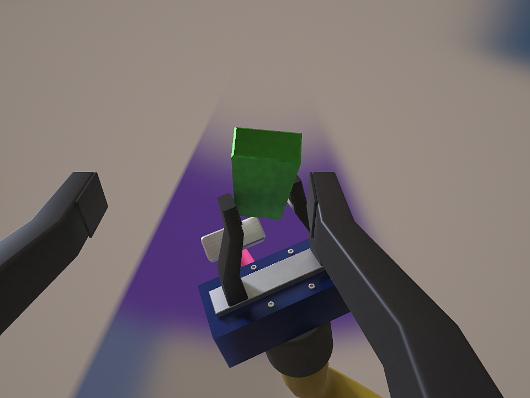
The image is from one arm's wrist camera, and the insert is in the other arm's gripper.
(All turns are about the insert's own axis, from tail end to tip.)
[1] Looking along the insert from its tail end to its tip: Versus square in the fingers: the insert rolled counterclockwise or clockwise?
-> counterclockwise
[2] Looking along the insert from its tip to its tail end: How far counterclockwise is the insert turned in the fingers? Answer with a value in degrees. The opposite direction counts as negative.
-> -27
